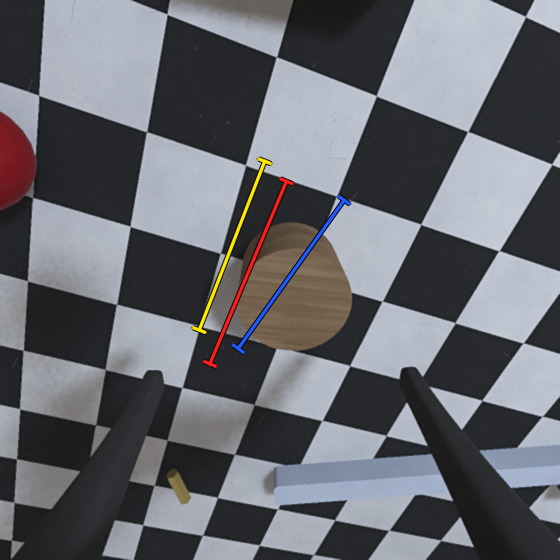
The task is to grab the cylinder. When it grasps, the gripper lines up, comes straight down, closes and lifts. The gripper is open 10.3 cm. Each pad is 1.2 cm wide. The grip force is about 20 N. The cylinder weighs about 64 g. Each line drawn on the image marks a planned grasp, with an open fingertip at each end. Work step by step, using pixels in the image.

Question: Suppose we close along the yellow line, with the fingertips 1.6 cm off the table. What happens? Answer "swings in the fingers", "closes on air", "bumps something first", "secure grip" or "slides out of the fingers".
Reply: Open fingertips: (199, 330) and (264, 161)
Way in: clear.
Between the pads: nothing. They close 0.3 cm to the side of it.
Answer: closes on air
